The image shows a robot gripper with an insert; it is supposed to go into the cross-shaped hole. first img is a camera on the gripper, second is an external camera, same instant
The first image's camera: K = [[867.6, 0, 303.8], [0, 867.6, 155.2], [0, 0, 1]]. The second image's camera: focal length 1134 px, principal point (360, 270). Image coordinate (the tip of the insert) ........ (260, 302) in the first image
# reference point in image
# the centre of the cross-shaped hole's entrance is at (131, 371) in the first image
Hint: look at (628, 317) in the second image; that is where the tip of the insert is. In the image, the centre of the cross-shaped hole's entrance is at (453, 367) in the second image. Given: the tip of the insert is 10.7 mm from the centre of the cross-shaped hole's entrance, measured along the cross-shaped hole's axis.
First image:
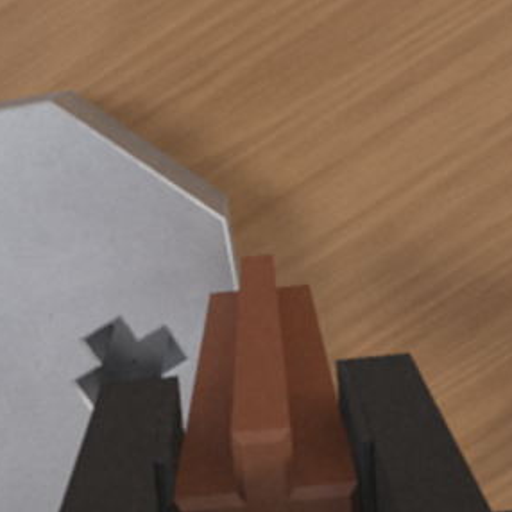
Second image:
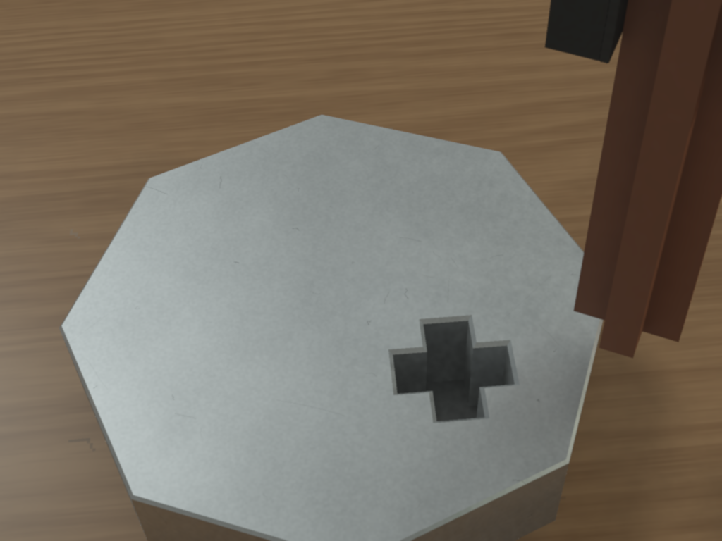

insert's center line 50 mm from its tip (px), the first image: (263, 393)
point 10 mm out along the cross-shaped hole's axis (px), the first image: (126, 391)
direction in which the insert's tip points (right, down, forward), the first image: [-0.06, -0.12, 0.99]
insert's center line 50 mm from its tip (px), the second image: (674, 124)
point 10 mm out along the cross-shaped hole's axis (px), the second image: (455, 338)
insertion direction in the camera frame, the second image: [0.03, 0.62, 0.78]
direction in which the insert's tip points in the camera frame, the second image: [0.02, 0.67, 0.74]
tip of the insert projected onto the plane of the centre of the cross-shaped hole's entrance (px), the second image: (620, 348)
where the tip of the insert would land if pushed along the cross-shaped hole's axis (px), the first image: (259, 286)
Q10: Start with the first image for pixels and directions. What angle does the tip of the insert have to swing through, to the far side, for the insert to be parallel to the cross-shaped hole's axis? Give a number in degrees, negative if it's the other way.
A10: -3.2
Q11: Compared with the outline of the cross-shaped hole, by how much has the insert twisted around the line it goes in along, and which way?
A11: Clockwise, 27.7°.
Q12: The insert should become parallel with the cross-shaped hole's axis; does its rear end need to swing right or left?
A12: right
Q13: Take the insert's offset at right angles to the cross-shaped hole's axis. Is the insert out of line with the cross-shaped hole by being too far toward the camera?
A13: Yes
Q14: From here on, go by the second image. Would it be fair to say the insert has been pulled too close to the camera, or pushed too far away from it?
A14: pushed
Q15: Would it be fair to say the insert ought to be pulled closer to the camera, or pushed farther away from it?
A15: pulled
